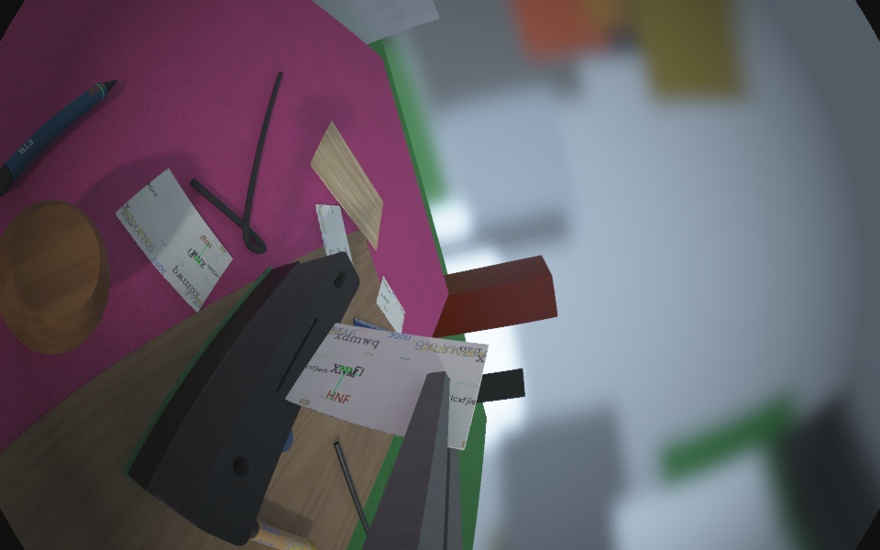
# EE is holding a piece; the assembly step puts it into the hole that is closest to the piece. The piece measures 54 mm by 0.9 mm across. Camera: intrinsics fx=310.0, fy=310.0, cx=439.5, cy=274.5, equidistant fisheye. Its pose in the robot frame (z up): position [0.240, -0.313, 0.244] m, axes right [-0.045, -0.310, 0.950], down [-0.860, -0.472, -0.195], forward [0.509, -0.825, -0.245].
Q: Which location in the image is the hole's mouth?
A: (298, 351)
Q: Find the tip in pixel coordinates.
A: (311, 358)
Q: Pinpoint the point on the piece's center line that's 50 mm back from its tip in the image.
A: (399, 378)
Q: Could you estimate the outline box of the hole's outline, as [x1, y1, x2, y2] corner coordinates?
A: [275, 317, 317, 393]
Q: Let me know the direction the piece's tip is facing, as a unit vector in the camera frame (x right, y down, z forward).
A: [-0.96, -0.07, 0.28]
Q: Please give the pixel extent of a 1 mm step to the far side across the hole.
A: 1.2
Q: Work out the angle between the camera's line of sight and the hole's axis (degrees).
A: 48°
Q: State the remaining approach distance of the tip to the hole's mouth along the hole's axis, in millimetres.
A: 7.5 mm
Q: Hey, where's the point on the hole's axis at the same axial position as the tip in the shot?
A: (308, 350)
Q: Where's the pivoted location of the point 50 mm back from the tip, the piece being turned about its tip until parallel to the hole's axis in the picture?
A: (397, 349)
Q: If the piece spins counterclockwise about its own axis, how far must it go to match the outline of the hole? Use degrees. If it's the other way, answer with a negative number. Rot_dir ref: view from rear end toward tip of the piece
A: -1
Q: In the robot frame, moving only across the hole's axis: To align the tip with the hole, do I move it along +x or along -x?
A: +x
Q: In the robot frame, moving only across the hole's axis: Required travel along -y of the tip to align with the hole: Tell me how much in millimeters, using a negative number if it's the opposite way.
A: -2.9
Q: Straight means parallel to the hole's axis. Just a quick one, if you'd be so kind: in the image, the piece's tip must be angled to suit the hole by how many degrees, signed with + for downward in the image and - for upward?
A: +15°
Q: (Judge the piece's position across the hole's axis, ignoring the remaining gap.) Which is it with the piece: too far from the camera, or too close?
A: Too far from the camera, 1.7 mm.
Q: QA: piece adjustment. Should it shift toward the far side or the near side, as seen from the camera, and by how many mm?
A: Near side, 1.7 mm
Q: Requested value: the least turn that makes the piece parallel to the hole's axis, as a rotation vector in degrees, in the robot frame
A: [-6, 14, 0]
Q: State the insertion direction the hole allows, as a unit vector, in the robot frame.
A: [0.00, 0.00, -1.00]
